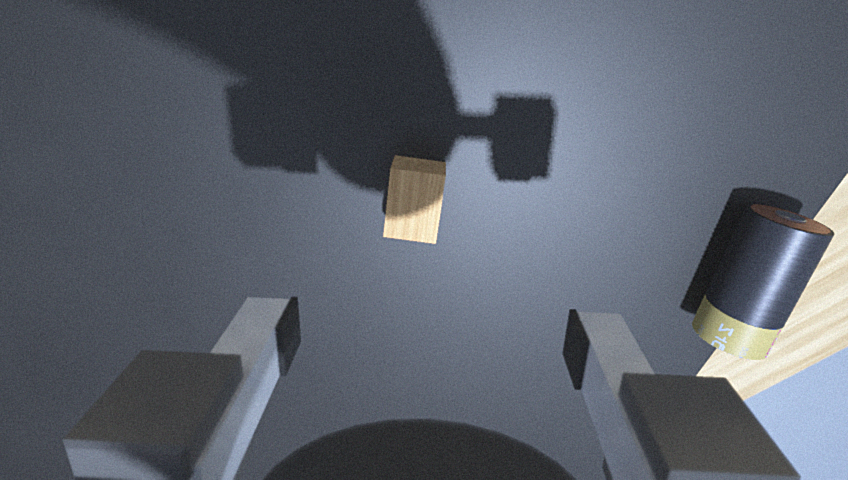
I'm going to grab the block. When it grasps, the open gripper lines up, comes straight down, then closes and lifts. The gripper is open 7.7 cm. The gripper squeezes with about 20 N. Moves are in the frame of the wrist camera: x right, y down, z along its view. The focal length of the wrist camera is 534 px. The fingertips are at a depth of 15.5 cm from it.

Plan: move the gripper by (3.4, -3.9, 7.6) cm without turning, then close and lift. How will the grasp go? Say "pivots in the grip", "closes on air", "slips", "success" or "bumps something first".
bumps something first

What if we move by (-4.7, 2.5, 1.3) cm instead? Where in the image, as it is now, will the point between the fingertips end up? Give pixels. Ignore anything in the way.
(281, 397)

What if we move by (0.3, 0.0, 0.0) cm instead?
(442, 324)
